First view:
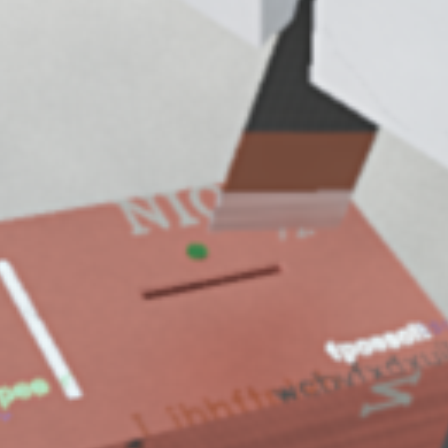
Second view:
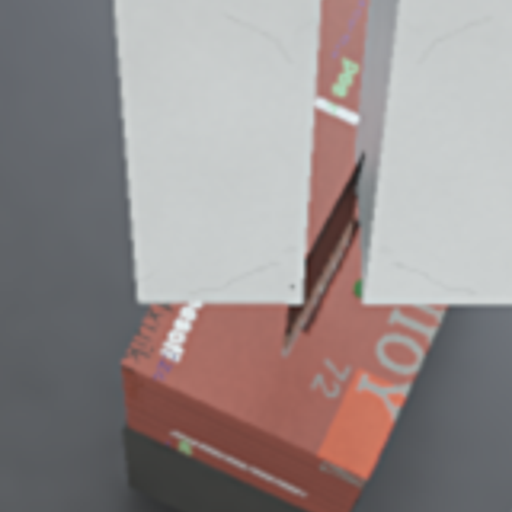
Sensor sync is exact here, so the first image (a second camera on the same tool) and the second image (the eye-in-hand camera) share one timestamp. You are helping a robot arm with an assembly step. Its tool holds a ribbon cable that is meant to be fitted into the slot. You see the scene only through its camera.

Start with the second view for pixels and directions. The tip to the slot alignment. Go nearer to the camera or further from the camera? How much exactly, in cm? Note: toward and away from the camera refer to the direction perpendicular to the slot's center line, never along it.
Further, 0.47 cm
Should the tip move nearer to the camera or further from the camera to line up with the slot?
Further
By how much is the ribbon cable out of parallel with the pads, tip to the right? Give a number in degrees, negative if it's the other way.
1
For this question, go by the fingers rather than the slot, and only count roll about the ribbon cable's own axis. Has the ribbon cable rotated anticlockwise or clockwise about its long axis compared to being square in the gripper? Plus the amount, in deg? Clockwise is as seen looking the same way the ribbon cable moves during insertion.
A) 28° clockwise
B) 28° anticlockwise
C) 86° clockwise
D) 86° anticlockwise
A
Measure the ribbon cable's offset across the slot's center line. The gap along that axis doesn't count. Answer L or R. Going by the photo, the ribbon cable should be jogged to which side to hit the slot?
R
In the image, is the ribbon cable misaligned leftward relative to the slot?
Yes
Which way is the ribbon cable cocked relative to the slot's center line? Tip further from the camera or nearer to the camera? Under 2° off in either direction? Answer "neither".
Further
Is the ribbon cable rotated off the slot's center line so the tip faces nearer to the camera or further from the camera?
Further
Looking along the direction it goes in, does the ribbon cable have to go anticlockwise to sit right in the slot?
Yes
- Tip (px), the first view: [274, 228]
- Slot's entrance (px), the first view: [214, 279]
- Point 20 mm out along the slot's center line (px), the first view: [258, 87]
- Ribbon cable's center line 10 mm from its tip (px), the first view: [311, 131]
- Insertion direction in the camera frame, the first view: [-0.19, 0.74, 0.64]
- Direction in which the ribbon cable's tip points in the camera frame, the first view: [-0.30, 0.76, 0.57]
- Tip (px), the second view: [315, 298]
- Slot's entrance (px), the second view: [330, 274]
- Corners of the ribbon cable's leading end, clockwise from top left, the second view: [343, 241], [348, 243], [286, 356], [282, 354]
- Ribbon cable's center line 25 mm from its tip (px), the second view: [328, 227]
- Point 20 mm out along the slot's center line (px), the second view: [354, 191]
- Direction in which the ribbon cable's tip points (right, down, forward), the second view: [0.00, 0.10, 0.99]
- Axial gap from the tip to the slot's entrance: 0.47 cm
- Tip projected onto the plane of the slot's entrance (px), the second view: [311, 315]
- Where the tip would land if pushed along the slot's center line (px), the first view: [263, 269]
